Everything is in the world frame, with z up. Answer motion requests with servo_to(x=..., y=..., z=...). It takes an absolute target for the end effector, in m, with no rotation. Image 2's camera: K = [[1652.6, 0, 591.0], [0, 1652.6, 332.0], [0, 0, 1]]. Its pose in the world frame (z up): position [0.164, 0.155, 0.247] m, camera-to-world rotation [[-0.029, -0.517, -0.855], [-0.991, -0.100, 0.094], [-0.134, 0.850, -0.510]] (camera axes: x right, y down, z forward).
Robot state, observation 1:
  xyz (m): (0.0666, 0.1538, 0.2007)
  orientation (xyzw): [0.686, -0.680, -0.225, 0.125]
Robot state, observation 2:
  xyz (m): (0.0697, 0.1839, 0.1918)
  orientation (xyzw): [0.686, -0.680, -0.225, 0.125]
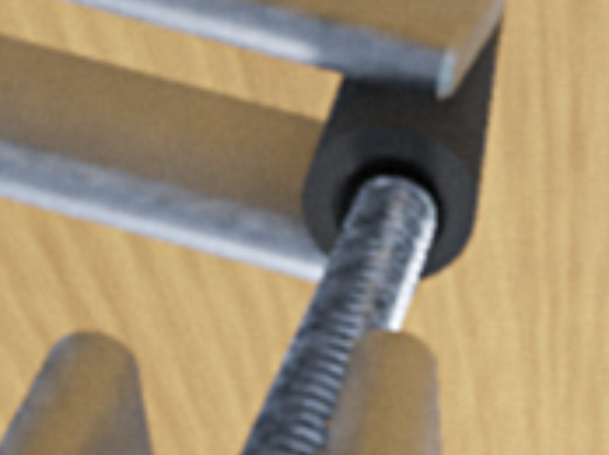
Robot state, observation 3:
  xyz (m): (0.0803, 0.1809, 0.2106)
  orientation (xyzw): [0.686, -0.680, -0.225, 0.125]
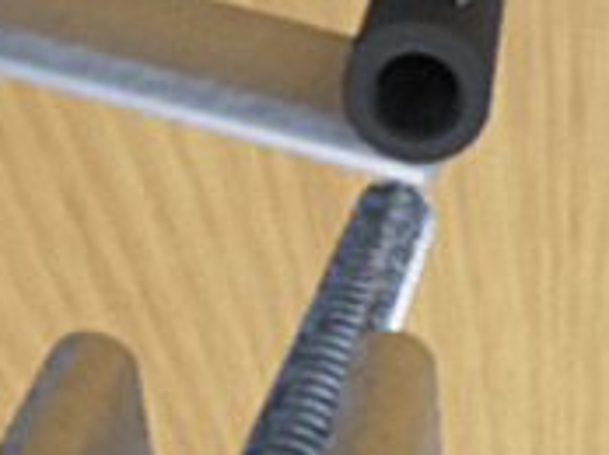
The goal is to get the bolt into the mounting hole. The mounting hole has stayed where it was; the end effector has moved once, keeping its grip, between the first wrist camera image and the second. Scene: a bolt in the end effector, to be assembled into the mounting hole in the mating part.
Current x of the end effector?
0.0803
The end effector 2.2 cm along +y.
servo_to(x=0.0803, y=0.2029, z=0.2106)
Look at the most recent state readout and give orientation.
[0.686, -0.680, -0.225, 0.125]
